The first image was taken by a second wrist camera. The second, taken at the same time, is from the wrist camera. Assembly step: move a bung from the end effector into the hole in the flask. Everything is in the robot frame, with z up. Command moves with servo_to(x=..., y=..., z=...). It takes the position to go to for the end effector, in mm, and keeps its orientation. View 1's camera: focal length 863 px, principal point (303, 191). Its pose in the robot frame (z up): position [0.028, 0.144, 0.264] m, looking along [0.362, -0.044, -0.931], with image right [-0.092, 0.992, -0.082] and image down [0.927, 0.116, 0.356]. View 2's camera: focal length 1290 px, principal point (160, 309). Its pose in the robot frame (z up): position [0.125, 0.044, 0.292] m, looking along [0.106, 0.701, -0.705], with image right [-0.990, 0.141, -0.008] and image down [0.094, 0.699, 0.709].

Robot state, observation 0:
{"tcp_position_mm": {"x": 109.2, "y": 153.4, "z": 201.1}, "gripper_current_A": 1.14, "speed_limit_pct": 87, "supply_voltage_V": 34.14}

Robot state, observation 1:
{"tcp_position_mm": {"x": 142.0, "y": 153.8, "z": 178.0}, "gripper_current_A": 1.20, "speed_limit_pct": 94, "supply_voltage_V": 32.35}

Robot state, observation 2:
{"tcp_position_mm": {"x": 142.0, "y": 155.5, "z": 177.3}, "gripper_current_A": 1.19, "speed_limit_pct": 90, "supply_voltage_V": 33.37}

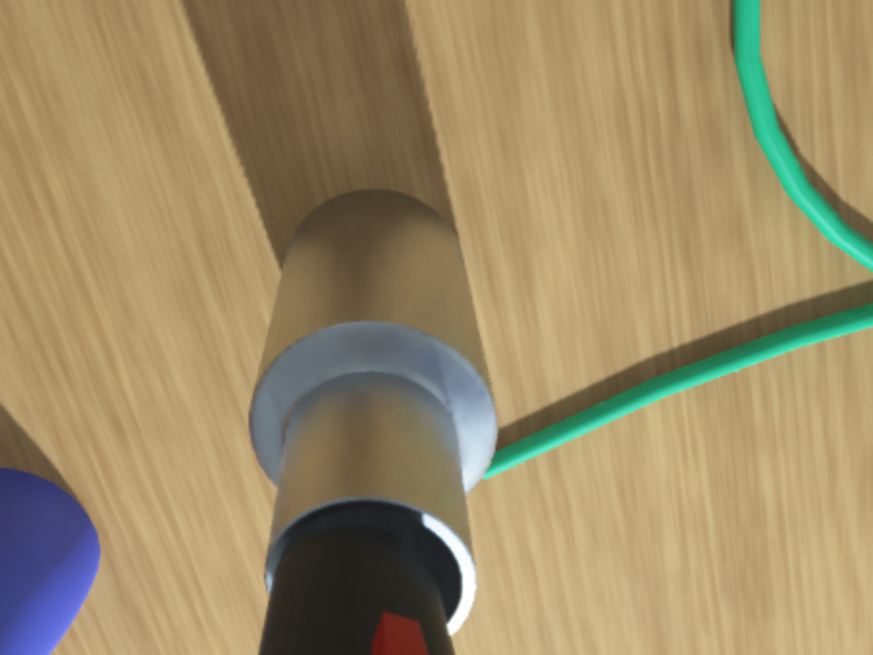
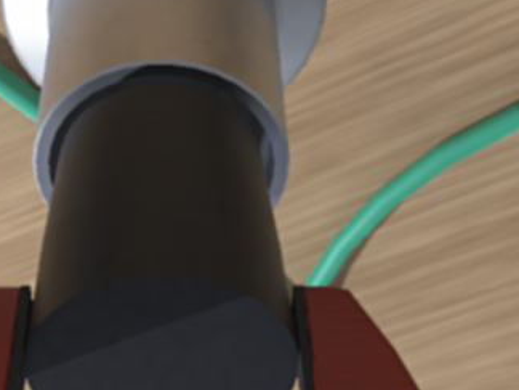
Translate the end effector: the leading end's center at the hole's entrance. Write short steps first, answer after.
Now at {"x": 142.0, "y": 155.5, "z": 177.3}
Move by {"x": 0.3, "y": 2.6, "z": -2.2}
x: 142.0 + 0.3 = 142.3
y: 155.5 + 2.6 = 158.1
z: 177.3 - 2.2 = 175.1
=> servo_to(x=142.3, y=158.1, z=175.1)
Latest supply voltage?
33.37 V
